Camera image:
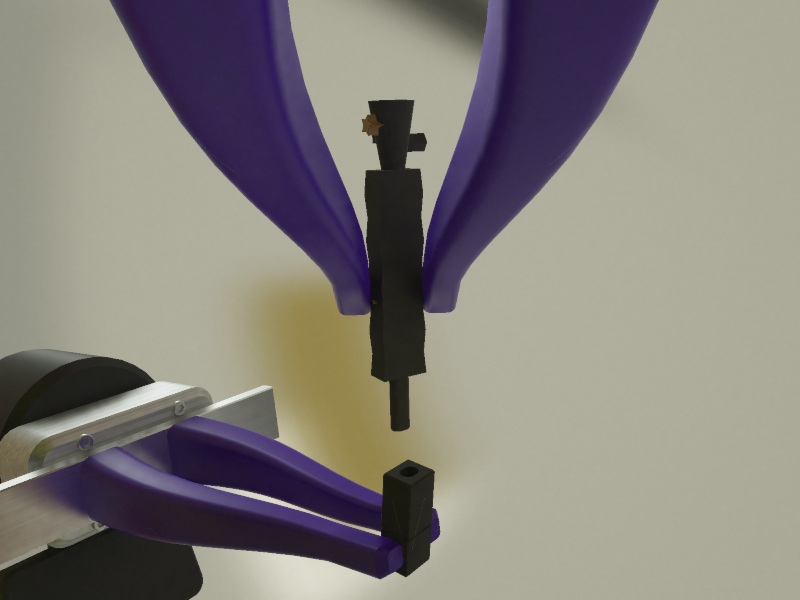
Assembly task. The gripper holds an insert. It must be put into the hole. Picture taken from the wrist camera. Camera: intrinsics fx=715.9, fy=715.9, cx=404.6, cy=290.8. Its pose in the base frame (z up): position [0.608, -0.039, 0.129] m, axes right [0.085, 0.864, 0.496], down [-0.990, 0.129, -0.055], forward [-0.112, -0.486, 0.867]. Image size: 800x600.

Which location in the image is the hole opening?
(409, 471)
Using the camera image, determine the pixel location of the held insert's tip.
(400, 428)
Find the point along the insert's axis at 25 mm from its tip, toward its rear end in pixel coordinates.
(397, 317)
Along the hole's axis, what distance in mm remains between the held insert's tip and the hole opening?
12.0 mm
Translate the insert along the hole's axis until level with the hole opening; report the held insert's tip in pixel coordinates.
(398, 477)
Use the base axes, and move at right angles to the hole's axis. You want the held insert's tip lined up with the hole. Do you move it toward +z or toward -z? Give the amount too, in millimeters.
+z, 3.5 mm
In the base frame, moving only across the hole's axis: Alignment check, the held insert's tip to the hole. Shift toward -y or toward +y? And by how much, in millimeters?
+y, 0.9 mm
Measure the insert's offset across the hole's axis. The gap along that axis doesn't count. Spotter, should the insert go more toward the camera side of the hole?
No
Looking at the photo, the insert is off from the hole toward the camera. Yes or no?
Yes
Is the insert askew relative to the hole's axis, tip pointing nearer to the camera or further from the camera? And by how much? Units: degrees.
Nearer, 3°
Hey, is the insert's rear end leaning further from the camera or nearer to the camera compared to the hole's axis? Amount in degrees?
Further, 3°
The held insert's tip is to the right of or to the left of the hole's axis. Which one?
Left
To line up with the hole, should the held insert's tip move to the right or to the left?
Right
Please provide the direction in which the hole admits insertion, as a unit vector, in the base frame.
[-0.99, -0.04, 0.16]
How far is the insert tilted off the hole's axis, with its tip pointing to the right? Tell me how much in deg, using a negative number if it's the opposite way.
+4
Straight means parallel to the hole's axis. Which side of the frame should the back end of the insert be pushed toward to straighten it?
Right
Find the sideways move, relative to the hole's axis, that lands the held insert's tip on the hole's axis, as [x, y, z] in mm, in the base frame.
[0.5, 0.9, 3.5]
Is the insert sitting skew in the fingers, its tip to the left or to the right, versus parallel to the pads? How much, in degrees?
0°
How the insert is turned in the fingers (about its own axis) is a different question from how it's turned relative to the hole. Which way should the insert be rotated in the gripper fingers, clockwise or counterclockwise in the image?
Clockwise
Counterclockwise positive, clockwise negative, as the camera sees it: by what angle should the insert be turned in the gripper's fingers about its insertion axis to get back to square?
-32°
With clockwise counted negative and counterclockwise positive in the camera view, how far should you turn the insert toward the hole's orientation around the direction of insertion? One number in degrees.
+20°
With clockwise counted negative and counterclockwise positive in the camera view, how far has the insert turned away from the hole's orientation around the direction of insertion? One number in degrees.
-20°
